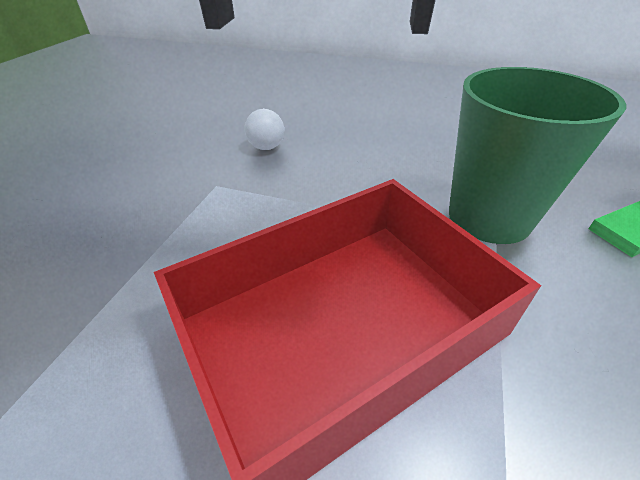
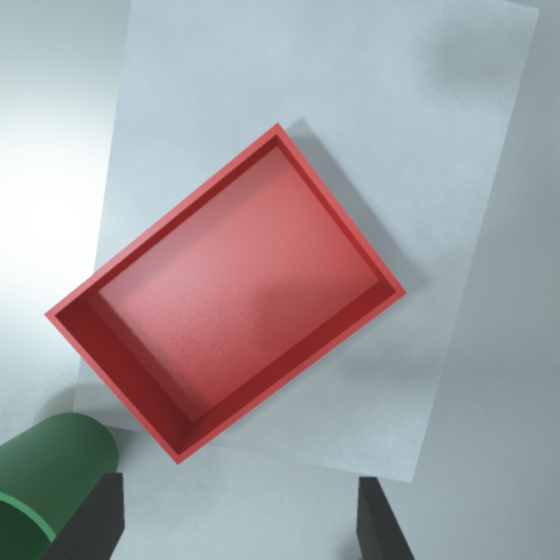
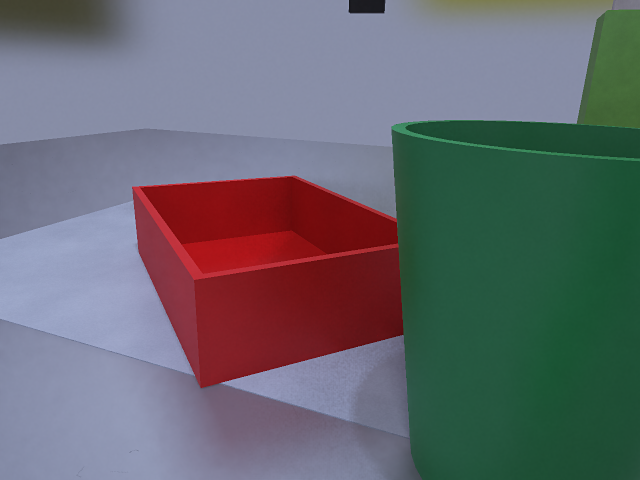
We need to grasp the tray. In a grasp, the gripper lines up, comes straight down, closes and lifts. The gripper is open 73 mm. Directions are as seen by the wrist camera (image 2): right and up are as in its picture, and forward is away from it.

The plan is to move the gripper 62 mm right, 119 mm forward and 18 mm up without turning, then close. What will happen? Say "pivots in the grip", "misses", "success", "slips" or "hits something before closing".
hits something before closing

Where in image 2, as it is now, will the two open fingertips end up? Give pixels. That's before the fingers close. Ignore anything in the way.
(301, 366) and (426, 369)

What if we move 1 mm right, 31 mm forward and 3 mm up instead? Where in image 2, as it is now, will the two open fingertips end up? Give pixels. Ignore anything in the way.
(154, 451) and (344, 454)

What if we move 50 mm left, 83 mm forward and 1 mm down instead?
(84, 419) and (229, 422)
